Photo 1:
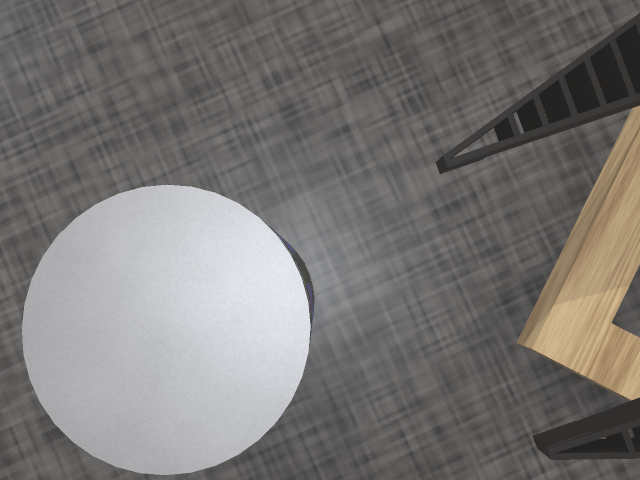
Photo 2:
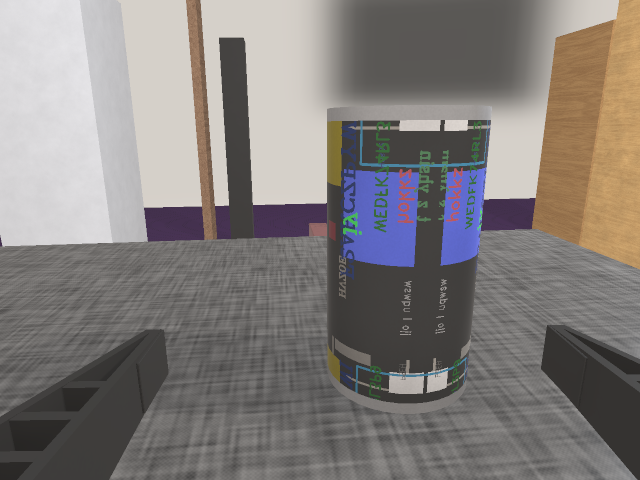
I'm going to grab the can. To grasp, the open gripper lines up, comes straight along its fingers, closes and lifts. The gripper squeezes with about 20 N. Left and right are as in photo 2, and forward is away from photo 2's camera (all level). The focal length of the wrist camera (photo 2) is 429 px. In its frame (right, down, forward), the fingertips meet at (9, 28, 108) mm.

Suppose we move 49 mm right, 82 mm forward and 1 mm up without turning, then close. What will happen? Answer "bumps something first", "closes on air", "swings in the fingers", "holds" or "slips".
bumps something first

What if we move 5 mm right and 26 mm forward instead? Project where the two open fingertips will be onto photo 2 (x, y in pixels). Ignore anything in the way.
(213, 307) and (518, 304)

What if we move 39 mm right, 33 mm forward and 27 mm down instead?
(322, 371) and (598, 367)

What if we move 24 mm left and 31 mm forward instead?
(127, 301) and (421, 298)

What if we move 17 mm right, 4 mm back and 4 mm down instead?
(232, 374) and (619, 369)

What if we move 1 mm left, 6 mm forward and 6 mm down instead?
(173, 359) and (525, 355)

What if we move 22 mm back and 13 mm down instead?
(136, 461) and (587, 454)

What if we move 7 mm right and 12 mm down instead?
(198, 393) and (565, 388)
